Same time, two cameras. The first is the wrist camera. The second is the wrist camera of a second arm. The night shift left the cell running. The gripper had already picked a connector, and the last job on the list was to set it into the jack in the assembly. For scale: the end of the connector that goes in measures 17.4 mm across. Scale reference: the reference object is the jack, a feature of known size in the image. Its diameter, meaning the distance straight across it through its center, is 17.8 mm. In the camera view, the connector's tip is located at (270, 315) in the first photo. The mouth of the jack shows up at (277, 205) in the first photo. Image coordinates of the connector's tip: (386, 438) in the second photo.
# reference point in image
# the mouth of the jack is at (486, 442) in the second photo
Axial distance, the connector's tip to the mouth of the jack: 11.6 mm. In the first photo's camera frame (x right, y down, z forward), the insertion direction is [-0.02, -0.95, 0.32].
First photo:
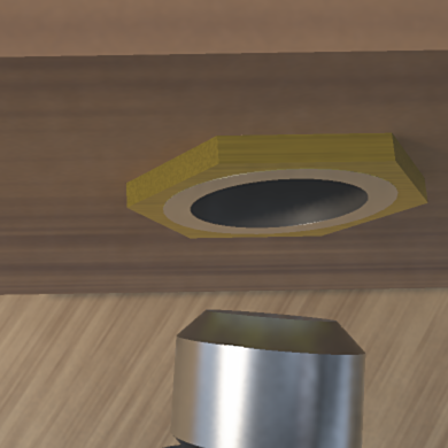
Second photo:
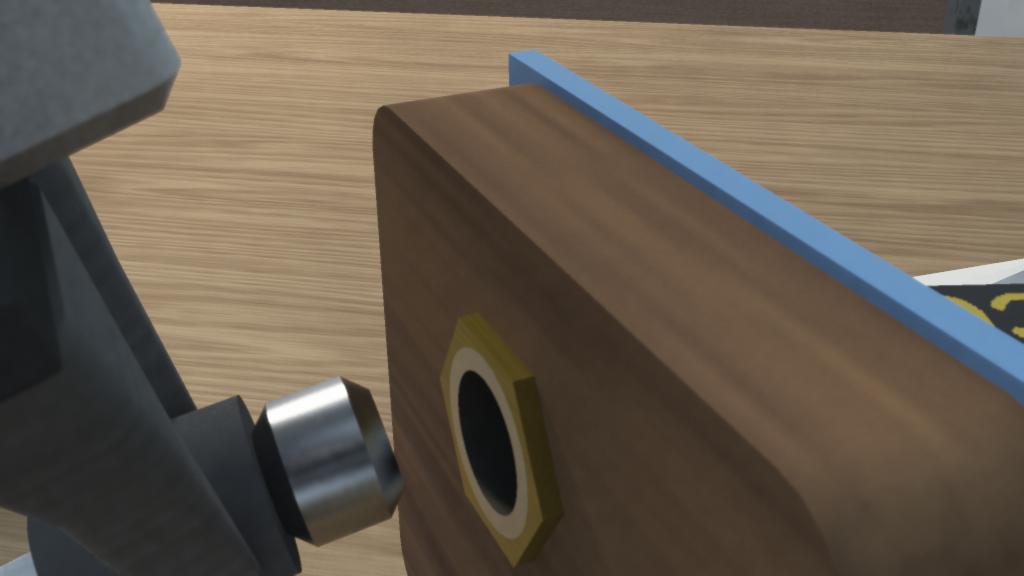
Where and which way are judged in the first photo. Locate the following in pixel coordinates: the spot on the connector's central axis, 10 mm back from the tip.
(264, 424)

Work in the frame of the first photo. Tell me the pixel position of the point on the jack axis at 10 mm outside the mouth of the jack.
(285, 303)

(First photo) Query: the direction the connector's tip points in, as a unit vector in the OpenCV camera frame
[0.08, -0.99, 0.12]

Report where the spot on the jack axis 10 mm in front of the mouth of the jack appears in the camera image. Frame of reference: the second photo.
(407, 464)

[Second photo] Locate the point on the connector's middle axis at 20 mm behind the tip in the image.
(218, 502)

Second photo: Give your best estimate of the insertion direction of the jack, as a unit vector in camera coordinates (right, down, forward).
[0.91, -0.20, 0.36]

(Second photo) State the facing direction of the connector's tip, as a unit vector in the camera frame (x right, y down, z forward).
[0.92, -0.34, 0.18]

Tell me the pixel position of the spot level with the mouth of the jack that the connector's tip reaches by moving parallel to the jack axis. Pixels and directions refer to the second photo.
(478, 413)

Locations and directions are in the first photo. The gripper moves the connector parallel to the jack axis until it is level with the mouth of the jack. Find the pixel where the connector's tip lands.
(261, 197)

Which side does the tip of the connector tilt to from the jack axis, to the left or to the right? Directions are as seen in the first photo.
right

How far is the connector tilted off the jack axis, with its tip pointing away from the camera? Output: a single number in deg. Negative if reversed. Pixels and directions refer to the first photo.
-10

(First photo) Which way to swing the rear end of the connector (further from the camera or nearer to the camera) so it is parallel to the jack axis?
nearer

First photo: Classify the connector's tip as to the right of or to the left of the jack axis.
left

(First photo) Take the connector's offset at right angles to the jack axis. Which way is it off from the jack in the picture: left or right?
Left

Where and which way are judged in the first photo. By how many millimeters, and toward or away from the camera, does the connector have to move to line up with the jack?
3.2 mm away from the camera.

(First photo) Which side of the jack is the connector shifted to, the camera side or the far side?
The camera side, 3.2 mm.
